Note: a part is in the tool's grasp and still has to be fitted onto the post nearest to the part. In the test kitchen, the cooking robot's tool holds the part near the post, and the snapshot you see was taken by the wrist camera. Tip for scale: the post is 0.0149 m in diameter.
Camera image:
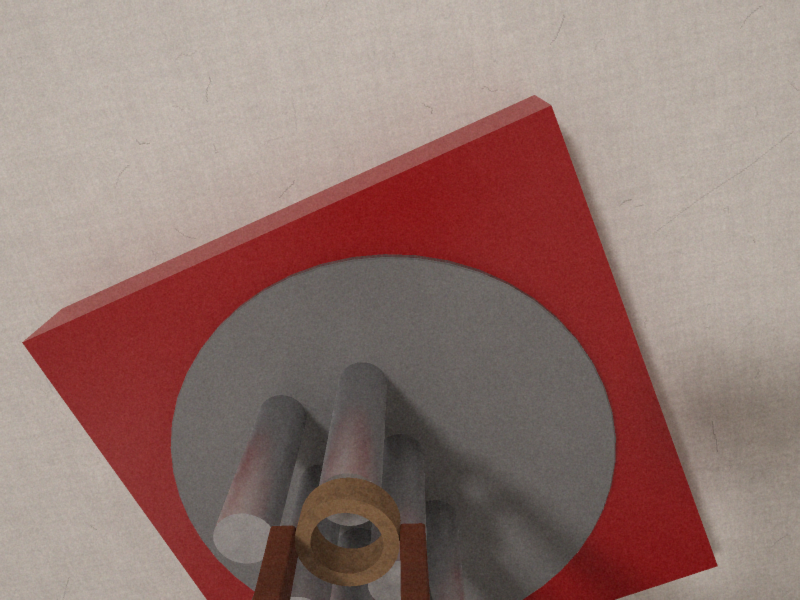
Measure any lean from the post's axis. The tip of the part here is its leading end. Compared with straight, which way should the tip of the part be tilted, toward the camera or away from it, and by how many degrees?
Toward the camera, 2°

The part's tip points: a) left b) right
b

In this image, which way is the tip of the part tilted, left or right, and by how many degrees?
Right, 2 degrees
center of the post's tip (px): (348, 499)
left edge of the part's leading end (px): (301, 513)
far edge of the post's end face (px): (345, 525)
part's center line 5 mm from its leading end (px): (348, 534)
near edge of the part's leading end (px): (355, 477)
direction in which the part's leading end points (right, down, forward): [0.03, -0.34, 0.94]
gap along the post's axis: 6.8 mm
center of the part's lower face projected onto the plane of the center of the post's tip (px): (352, 500)
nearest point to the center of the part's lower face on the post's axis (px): (346, 519)
